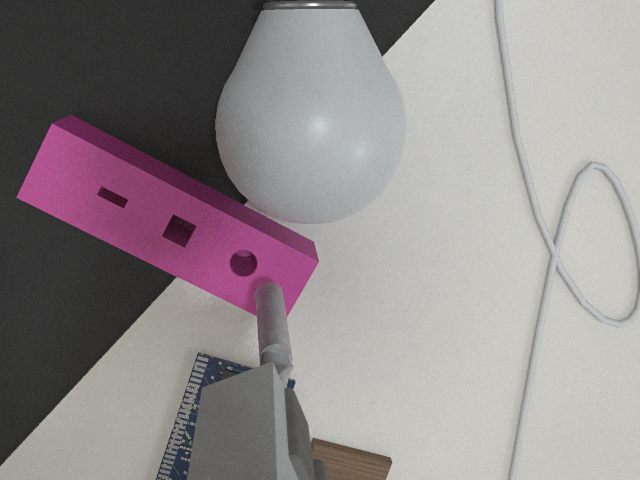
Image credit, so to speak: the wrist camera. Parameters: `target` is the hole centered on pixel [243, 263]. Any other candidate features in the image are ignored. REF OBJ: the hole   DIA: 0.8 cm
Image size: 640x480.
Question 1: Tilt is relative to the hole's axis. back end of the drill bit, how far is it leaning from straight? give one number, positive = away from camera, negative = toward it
+4.8°

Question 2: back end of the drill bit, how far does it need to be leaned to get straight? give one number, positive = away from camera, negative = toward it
-4.8°

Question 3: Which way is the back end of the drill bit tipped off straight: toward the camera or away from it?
The back end is tipped away from the camera.

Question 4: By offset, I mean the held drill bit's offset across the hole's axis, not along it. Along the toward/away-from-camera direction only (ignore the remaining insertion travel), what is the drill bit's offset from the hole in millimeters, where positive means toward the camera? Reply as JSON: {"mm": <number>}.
{"mm": -4}

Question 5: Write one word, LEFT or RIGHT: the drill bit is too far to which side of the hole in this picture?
RIGHT

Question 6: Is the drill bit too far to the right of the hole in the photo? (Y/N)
Y

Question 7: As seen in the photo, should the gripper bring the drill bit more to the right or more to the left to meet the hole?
It should bring it more to the left.

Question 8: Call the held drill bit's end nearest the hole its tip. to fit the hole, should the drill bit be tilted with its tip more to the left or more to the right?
right
